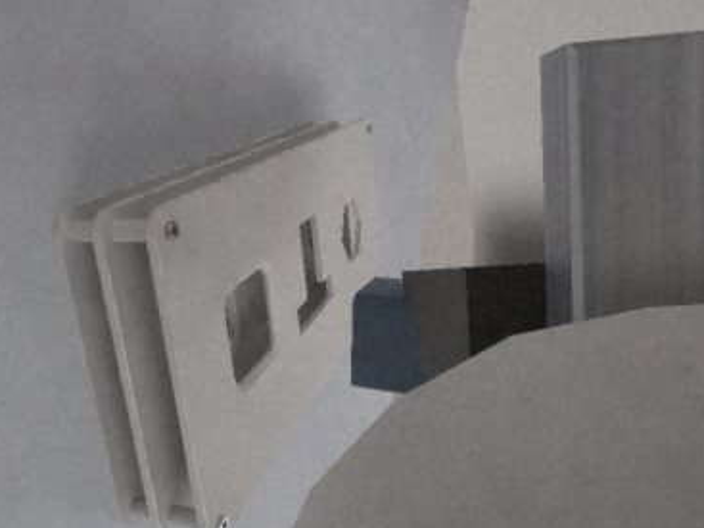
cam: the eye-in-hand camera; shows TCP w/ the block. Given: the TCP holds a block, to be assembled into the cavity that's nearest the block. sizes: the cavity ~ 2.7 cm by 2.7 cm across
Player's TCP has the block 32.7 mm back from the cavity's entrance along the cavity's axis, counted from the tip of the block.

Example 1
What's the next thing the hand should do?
Swing the block's tail end 3.3° toward the top of the picture, pivoting on its leading end. Roll it 8.1° anticlockwise, as seen from its tail end. Move the block 4 mm further from the camera. Then slide it straight in.
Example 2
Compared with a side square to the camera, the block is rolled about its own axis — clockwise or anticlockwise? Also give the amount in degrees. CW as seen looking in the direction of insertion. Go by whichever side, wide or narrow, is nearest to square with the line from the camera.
Anticlockwise, 18.4°
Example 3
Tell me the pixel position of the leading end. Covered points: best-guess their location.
(364, 328)
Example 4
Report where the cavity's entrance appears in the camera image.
(255, 324)
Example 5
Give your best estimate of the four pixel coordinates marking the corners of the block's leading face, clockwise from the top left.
(352, 295), (377, 274), (374, 357), (350, 389)
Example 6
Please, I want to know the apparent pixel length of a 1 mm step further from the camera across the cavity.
1.6
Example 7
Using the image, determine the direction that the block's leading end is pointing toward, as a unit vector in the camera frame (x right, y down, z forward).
[-0.93, -0.07, 0.36]
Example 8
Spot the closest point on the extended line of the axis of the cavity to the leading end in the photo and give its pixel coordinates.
(368, 331)
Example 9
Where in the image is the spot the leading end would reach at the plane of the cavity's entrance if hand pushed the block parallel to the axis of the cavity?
(249, 321)
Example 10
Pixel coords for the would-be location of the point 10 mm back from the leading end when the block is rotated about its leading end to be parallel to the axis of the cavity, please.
(403, 331)
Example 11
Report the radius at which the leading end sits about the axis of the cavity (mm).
4 mm
